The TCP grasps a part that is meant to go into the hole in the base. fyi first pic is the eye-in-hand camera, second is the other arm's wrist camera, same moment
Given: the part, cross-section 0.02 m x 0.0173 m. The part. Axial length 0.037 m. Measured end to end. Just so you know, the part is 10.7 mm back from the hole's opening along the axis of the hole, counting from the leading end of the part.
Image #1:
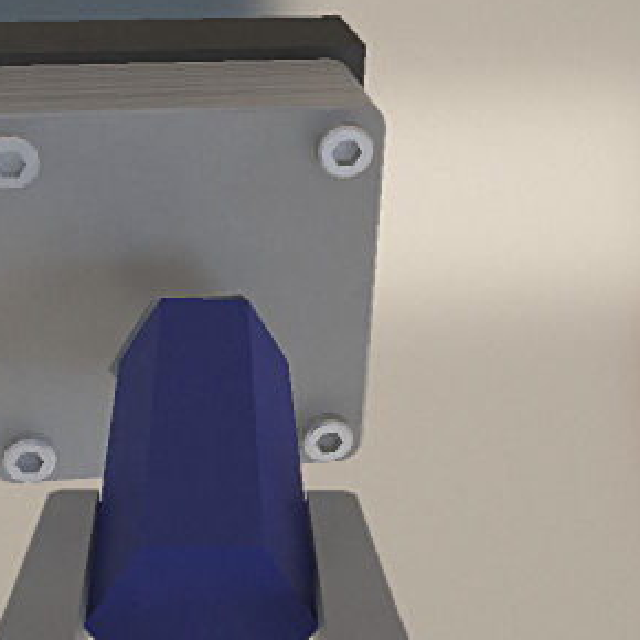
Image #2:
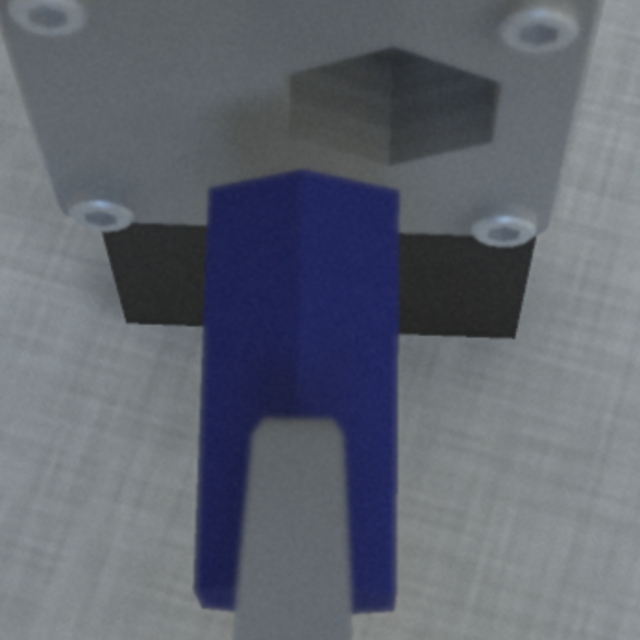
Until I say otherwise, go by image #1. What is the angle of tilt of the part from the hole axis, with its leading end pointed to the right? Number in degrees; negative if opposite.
6

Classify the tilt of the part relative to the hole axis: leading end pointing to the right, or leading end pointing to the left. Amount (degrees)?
Right, 6°

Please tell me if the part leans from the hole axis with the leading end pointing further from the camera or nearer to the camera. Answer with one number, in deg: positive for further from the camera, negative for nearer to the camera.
-1

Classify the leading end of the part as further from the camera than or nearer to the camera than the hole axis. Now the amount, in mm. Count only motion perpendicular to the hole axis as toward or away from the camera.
Nearer, 8 mm

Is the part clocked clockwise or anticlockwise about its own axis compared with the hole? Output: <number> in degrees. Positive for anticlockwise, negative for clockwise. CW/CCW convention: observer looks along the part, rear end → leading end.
0
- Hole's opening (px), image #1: [197, 364]
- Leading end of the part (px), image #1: [203, 361]
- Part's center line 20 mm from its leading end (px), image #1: [202, 482]
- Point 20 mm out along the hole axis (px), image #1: [213, 467]
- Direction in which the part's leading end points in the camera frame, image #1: [-0.01, -0.37, 0.93]
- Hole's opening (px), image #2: [391, 109]
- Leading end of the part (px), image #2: [304, 208]
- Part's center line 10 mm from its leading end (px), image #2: [302, 310]
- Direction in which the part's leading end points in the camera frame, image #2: [0.02, -0.96, 0.29]
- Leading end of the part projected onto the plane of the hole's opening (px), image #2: [310, 107]
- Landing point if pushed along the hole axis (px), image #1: [195, 313]

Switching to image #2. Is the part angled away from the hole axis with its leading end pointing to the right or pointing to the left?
Left

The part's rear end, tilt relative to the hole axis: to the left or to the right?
Right
